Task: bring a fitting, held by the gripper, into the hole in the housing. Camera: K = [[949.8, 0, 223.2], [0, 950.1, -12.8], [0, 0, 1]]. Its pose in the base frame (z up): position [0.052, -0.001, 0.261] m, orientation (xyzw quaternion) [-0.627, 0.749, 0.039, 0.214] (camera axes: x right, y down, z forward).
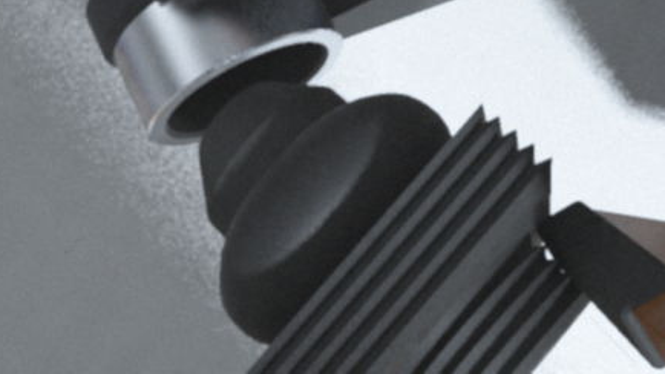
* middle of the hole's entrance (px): (248, 92)
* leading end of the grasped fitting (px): (236, 122)
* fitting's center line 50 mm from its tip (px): (477, 346)
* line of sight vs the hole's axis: 72.5°
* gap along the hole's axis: 6.6 mm
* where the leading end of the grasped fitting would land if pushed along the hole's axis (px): (219, 88)
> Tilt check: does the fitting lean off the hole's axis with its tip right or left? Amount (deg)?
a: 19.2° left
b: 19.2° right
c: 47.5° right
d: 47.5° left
a
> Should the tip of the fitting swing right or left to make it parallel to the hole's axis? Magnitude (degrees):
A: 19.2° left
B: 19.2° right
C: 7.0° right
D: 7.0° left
B
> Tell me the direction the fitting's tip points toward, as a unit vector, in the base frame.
[0.75, 0.65, -0.05]
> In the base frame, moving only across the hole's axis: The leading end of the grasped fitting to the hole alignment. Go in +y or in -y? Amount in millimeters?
-y, 1.6 mm
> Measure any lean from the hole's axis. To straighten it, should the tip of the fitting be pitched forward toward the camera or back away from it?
The tip should be pitched forward toward the camera.
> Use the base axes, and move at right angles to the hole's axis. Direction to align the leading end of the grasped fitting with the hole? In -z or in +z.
-z
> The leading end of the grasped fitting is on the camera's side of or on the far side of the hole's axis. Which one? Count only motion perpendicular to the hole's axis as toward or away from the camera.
camera's side
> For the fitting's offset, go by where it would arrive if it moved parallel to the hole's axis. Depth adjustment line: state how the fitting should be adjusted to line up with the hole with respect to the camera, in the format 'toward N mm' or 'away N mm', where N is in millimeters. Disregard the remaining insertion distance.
away 9.0 mm
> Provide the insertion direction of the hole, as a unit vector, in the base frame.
[0.93, 0.35, -0.04]
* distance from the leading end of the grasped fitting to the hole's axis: 9.9 mm
